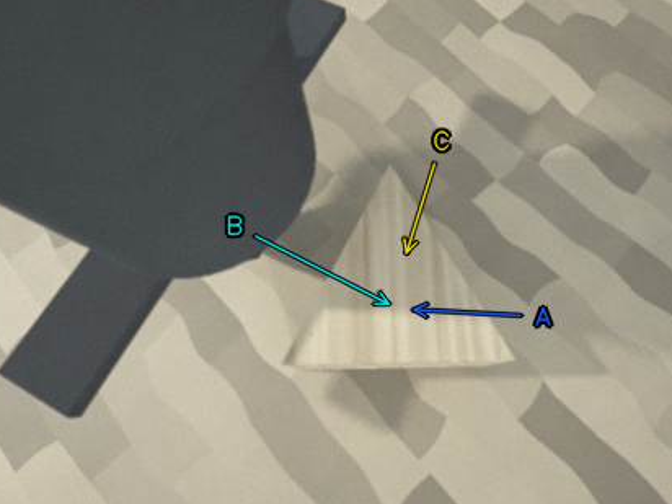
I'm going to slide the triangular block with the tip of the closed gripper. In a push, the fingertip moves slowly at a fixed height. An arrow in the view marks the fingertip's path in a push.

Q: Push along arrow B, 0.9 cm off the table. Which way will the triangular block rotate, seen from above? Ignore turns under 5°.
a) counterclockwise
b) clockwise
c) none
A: c
